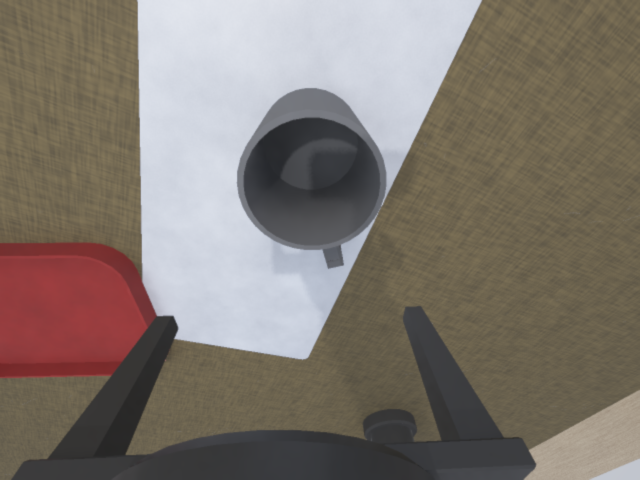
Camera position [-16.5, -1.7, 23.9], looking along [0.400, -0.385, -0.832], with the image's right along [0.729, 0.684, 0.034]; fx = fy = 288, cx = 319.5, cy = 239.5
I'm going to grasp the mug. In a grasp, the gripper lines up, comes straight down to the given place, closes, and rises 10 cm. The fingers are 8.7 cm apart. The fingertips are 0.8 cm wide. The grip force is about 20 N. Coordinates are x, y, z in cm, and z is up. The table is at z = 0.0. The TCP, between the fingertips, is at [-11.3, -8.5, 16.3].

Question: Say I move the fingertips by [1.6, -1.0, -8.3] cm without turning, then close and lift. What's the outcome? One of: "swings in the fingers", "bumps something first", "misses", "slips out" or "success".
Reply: slips out

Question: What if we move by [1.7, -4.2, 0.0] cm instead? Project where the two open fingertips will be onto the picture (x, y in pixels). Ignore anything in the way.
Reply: [164, 384] and [353, 376]

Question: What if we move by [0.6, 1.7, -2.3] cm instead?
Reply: [229, 266] and [428, 259]
